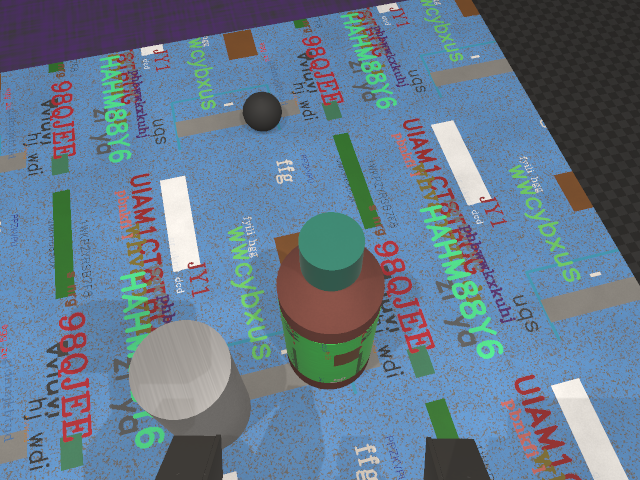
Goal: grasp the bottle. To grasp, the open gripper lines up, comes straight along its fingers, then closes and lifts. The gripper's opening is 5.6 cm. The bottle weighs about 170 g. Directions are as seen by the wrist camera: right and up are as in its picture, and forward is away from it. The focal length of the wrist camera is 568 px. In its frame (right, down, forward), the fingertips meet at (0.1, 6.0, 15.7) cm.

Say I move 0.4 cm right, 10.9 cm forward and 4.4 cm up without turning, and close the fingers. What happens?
It's held firmly, and lifts cleanly.

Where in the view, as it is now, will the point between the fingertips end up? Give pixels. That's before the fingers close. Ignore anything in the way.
(331, 274)

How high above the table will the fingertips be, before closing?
10.5 cm

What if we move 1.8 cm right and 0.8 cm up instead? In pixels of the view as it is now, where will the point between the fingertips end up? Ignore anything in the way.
(387, 428)

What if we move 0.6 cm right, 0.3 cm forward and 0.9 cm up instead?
(345, 419)

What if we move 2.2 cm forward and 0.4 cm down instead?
(322, 443)

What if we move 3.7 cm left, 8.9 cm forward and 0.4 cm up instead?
(236, 368)

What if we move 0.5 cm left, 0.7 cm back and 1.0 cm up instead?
(305, 427)

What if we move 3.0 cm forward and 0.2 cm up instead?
(322, 415)
